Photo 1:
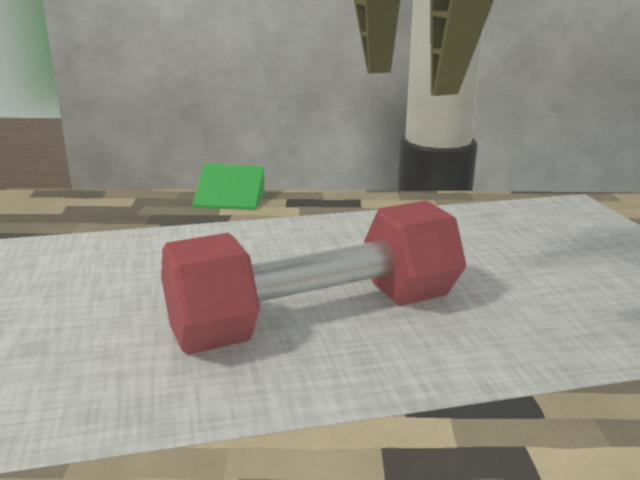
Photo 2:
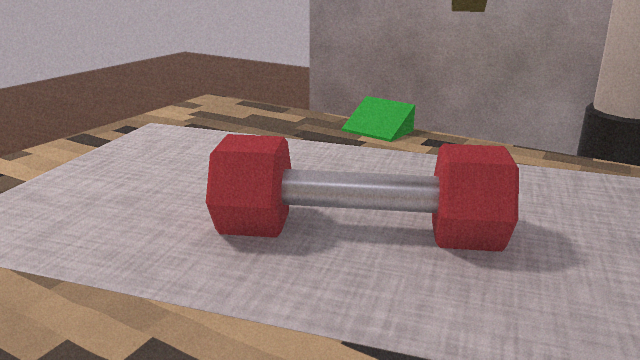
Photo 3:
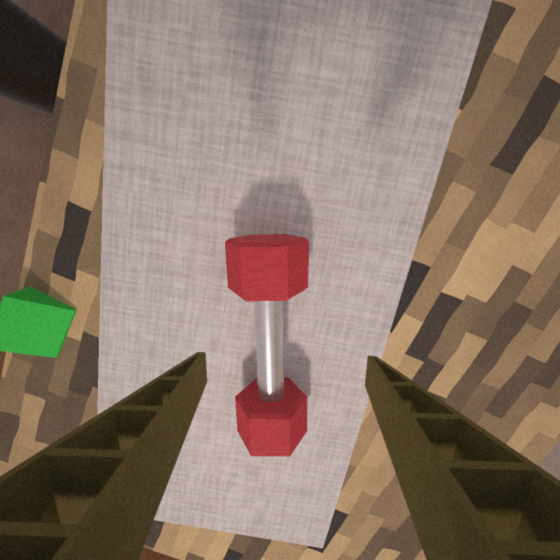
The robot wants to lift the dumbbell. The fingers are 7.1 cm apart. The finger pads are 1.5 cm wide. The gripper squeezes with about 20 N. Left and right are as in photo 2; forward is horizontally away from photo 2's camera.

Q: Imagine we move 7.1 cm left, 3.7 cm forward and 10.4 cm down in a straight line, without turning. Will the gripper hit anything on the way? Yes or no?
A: No
